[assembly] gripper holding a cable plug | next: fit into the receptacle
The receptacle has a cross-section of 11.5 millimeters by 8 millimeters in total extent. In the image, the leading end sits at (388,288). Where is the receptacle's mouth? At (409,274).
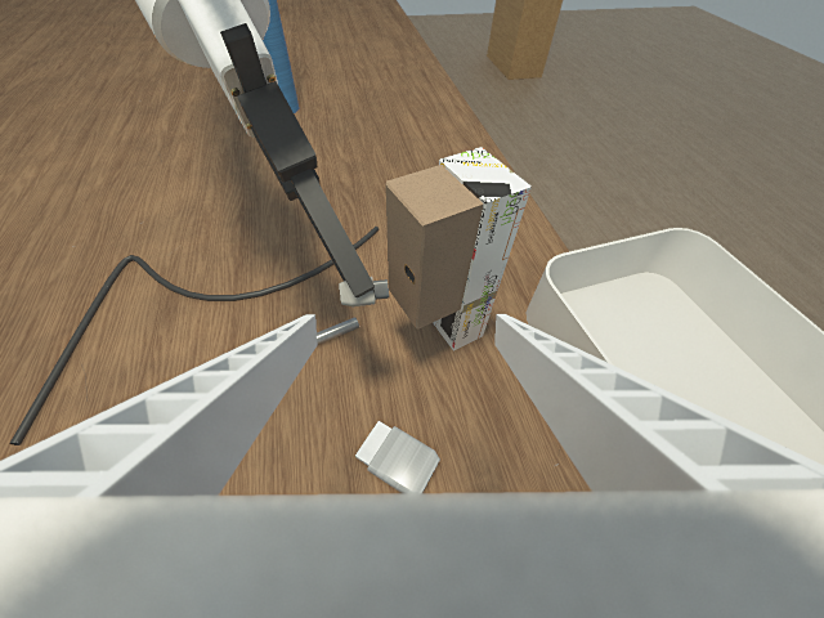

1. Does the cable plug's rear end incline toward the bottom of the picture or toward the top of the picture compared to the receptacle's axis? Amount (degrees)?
up, 16°
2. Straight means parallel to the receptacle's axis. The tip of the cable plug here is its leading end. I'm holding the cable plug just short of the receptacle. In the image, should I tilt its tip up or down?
Up
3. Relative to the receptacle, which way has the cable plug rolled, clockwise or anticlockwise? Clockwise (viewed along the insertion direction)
clockwise
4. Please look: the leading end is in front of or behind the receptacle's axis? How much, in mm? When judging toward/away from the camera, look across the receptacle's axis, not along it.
Can't tell exactly from this view: probably between 9.0 mm in front and 1.0 mm behind. A closer look or another angle would help.
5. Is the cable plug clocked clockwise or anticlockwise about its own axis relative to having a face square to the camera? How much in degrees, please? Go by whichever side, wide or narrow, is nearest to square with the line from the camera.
Hard to tell from this view: somewhere between 10° clockwise and 23° anticlockwise. A closer look or another angle would help.
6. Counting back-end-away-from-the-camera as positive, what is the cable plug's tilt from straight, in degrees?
14 degrees
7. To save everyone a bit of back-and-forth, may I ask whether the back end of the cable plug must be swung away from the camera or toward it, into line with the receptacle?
Toward
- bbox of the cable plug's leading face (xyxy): [386, 279, 389, 298]
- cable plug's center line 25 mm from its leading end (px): (346,293)
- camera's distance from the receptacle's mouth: 23.6 cm
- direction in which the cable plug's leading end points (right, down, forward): [0.99, -0.12, 0.11]
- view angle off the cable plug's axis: 87°
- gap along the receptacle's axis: 17.4 mm
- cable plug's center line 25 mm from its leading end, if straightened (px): (350,304)
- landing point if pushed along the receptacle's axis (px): (412,278)
